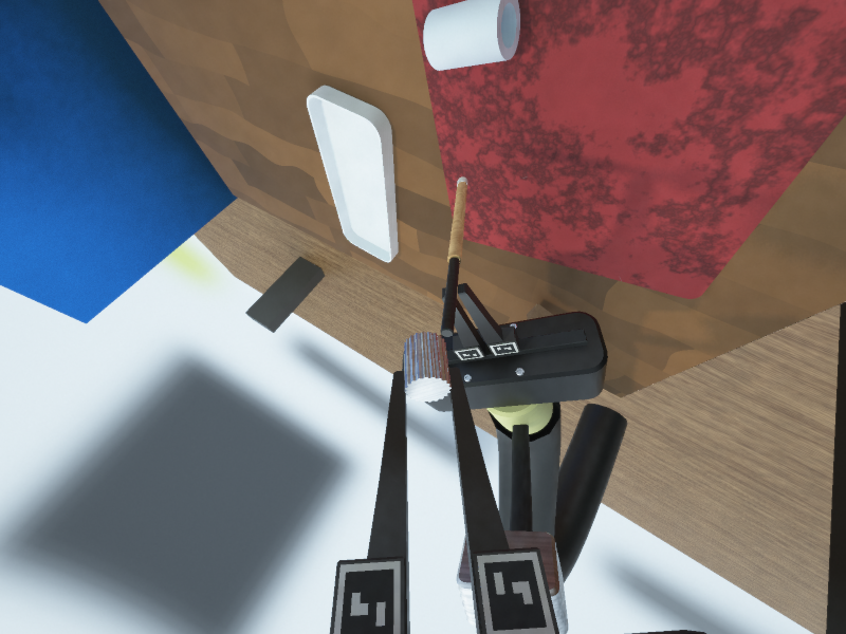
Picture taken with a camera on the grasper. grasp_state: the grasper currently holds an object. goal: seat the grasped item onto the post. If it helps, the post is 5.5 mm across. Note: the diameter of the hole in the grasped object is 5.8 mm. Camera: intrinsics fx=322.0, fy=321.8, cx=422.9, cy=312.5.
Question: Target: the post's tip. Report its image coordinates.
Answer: (446, 333)

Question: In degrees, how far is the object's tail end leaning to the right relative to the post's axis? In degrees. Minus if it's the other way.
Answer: 10.3

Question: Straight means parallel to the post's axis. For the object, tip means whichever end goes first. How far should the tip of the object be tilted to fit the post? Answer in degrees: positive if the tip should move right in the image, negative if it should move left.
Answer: +10.3°

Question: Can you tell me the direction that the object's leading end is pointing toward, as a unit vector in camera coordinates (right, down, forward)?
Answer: [-0.05, -0.71, 0.71]

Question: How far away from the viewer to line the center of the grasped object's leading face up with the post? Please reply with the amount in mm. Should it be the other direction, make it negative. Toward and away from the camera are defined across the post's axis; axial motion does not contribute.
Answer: 0.1

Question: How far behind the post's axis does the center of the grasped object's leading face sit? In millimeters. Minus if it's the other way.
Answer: -0.1

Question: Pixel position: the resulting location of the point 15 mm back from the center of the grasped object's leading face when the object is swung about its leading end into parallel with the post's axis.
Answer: (419, 377)

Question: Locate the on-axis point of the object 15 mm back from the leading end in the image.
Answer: (427, 376)

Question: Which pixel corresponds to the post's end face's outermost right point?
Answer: (452, 334)

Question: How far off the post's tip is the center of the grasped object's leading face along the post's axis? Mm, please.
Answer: 7.7 mm
